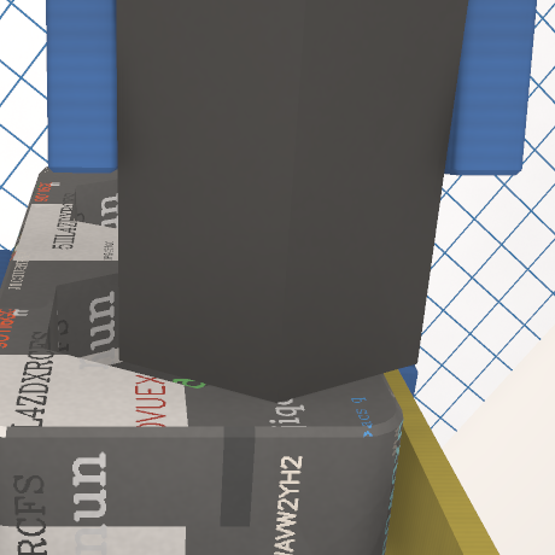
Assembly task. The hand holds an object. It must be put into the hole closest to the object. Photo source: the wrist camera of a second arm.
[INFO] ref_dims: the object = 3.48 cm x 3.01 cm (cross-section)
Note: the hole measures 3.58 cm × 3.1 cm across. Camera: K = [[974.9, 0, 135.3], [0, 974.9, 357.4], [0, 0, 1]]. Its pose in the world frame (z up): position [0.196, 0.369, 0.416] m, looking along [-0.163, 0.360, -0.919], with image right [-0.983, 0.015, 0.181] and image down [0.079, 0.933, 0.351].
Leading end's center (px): [260, 327]
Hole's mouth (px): [188, 314]
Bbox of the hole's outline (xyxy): [45, 262, 336, 383]
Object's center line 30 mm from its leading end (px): [277, 41]
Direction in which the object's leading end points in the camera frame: [0.00, 0.90, 0.44]
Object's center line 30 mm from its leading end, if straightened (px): [277, 41]
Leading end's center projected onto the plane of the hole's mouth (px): [260, 328]
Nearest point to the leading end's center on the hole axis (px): [188, 313]
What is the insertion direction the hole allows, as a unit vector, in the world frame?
[0.00, 1.00, -0.09]
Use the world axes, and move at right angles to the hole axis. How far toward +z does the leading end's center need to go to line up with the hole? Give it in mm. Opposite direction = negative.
-5.0
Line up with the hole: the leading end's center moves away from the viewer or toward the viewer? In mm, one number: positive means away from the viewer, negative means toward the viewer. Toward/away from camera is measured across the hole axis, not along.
2.9
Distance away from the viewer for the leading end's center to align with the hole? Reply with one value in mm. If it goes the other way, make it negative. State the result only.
2.9
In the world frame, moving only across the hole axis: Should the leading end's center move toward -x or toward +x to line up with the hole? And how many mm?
+x, 6.9 mm
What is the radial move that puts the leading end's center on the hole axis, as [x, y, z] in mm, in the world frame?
[6.9, -0.4, -5.0]
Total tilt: 0°
